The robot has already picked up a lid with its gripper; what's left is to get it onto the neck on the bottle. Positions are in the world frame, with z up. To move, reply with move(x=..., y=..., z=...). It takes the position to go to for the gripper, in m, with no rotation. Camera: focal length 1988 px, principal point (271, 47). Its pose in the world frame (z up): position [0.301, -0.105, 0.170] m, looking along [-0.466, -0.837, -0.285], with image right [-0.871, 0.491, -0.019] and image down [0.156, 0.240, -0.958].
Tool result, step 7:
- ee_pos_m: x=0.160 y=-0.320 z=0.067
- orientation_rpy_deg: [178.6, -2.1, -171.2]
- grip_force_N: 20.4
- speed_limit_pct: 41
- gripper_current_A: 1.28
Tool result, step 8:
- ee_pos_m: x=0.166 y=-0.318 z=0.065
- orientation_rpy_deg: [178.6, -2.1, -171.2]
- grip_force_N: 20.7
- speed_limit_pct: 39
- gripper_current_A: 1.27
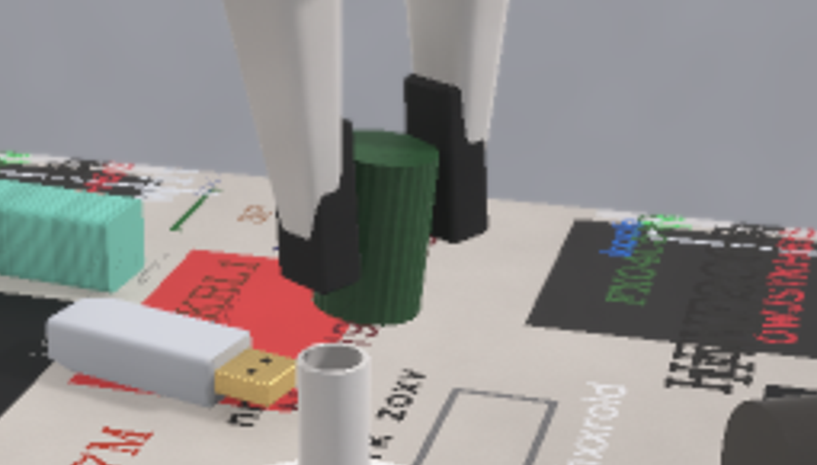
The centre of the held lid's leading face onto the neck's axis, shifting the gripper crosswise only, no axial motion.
move(x=0.169, y=-0.322, z=0.065)
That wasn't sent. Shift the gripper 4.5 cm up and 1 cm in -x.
move(x=0.156, y=-0.318, z=0.110)
